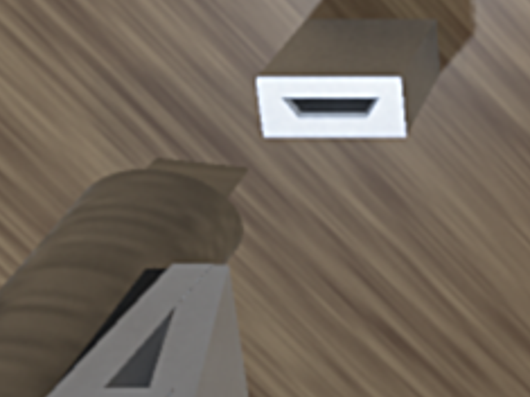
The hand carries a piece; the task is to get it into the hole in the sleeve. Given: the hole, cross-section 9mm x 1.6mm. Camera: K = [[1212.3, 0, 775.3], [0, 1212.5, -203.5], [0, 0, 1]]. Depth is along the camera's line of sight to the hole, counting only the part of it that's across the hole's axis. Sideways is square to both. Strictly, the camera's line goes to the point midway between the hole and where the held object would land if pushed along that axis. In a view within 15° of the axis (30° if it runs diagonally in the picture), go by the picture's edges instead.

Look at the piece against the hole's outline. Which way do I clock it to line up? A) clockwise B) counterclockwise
B
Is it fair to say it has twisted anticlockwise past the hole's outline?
No
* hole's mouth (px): (331, 107)
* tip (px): (203, 168)
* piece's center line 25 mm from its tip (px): (43, 366)
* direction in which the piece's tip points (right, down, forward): [0.00, -0.27, 0.96]
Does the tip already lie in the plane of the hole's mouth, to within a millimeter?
no
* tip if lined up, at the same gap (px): (262, 208)
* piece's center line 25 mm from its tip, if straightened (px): (43, 366)
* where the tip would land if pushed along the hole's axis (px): (281, 72)
